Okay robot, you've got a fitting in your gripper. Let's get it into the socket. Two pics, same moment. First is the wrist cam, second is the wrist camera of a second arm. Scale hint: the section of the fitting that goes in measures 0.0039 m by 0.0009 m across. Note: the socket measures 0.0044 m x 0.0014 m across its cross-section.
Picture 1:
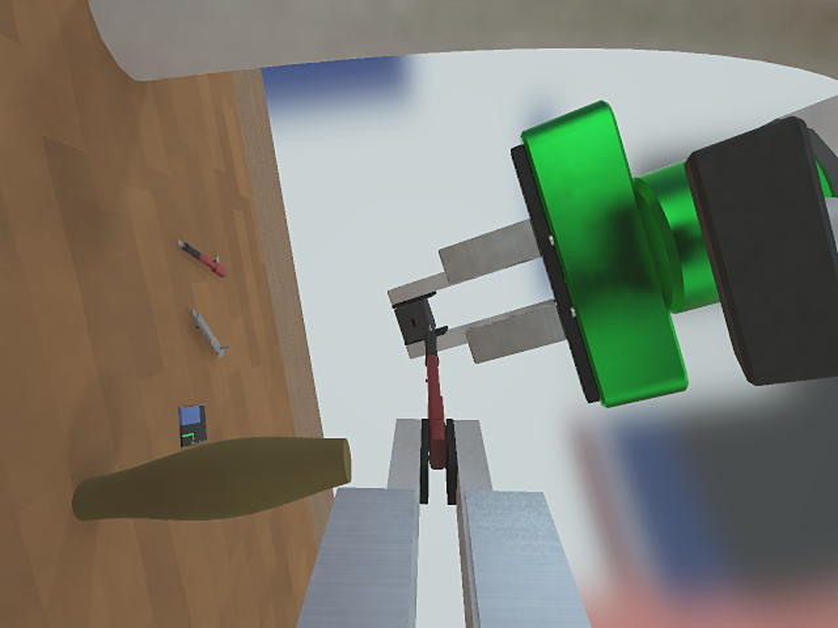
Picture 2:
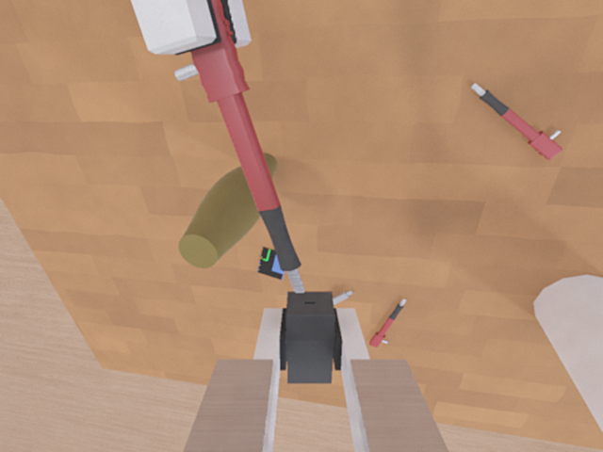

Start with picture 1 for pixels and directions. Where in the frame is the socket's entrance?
[413, 322]

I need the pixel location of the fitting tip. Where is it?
[429, 328]

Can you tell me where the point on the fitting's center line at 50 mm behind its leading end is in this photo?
[433, 387]

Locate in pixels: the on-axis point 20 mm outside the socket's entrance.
[409, 329]

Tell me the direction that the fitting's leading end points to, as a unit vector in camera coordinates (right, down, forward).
[0.00, -0.39, 0.92]

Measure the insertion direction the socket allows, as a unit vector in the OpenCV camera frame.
[0.08, -0.12, 0.99]

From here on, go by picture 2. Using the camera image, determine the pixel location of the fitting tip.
[300, 292]

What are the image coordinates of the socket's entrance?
[310, 302]

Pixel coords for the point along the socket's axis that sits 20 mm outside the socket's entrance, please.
[310, 255]

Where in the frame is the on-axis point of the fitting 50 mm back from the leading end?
[247, 146]

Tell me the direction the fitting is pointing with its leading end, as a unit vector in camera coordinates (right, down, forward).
[0.29, 0.88, 0.39]

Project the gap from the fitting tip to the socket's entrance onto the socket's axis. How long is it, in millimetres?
10 mm

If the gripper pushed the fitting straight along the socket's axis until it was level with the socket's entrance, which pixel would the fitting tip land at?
[300, 316]

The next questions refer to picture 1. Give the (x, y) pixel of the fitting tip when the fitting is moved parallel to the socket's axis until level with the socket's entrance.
[431, 325]

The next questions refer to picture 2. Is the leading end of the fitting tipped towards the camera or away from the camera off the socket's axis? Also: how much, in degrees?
0 degrees

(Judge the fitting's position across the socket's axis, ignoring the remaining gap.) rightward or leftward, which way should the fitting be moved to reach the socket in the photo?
rightward

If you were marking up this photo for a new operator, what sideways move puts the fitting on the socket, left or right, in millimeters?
Right, 4 mm

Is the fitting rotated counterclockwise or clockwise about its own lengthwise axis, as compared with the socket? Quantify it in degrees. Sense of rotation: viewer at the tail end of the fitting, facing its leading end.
Hard to tell from this view: probably between 38 degrees clockwise and 3 degrees clockwise. A closer look or another angle would help.

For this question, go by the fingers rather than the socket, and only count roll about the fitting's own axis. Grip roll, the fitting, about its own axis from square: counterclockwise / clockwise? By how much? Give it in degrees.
Unclear from this view: somewhere between 24 degrees clockwise and 11 degrees counterclockwise. I'd look again from closer, or from another side.

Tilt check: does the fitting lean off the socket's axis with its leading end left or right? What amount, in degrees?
right, 17 degrees

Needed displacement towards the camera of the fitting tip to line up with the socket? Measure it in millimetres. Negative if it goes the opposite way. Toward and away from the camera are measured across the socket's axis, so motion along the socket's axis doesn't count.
-8

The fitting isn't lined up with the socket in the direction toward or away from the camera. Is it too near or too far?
Too near

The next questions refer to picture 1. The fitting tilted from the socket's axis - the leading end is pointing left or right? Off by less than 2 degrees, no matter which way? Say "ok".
left

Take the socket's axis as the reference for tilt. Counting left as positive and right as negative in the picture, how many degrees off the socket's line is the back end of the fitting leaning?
-5°
